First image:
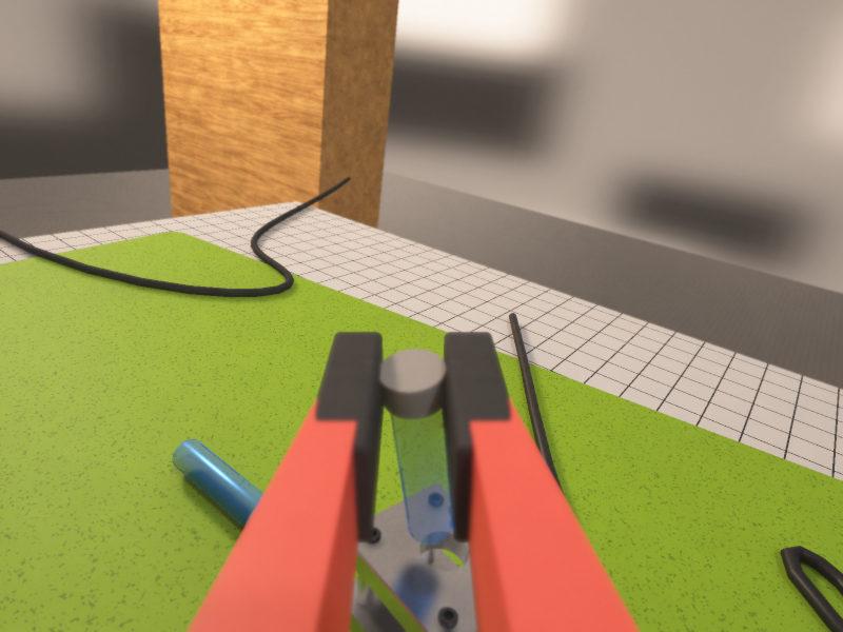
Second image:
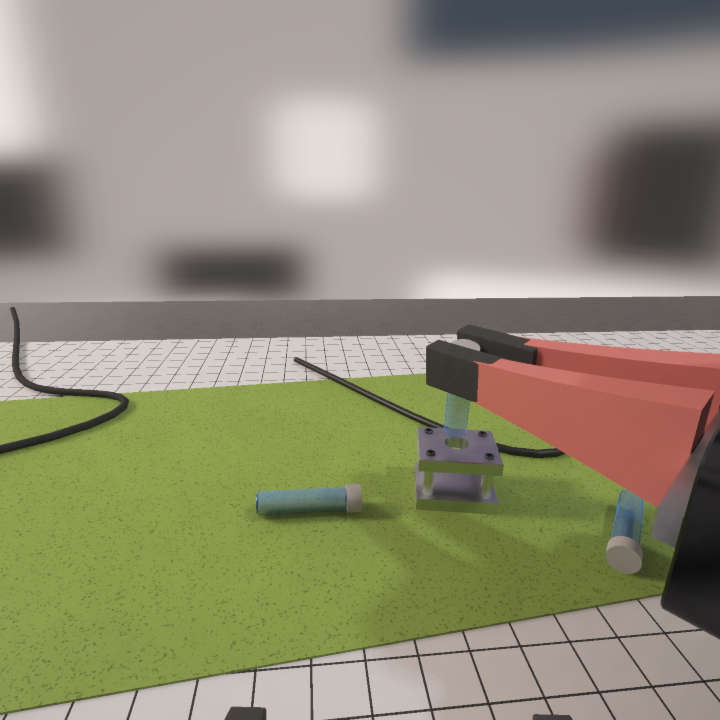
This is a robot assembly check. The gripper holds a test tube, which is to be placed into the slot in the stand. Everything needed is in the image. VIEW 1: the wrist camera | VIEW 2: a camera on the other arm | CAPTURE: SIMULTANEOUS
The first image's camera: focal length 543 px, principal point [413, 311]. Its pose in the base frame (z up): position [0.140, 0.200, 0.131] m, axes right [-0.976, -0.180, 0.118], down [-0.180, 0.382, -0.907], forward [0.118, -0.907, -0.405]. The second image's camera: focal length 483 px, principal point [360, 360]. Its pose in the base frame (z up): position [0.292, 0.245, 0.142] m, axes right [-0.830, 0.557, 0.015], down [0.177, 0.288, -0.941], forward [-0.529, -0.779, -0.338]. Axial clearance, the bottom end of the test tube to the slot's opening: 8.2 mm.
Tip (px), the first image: [430, 526]
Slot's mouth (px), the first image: [444, 550]
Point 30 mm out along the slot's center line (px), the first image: [463, 449]
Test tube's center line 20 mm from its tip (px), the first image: [423, 468]
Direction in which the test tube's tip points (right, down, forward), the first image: [0.09, 0.83, 0.55]
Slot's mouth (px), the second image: [456, 442]
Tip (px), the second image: [454, 431]
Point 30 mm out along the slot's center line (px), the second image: [462, 385]
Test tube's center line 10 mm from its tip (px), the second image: [456, 415]
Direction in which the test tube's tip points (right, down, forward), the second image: [0.02, 0.82, 0.57]
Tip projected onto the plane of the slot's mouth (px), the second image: [453, 446]
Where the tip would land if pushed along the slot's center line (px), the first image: [426, 552]
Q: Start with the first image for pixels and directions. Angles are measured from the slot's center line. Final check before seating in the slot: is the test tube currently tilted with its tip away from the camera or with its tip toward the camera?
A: It is tilted with its tip 11° away from the camera.
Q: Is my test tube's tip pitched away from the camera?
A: Yes.
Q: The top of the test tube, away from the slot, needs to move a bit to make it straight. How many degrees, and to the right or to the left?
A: 10° to the right
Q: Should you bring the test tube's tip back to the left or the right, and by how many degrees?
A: The left, 10°
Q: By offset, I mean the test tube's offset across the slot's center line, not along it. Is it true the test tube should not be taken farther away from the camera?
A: No
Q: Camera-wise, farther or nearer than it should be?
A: Nearer
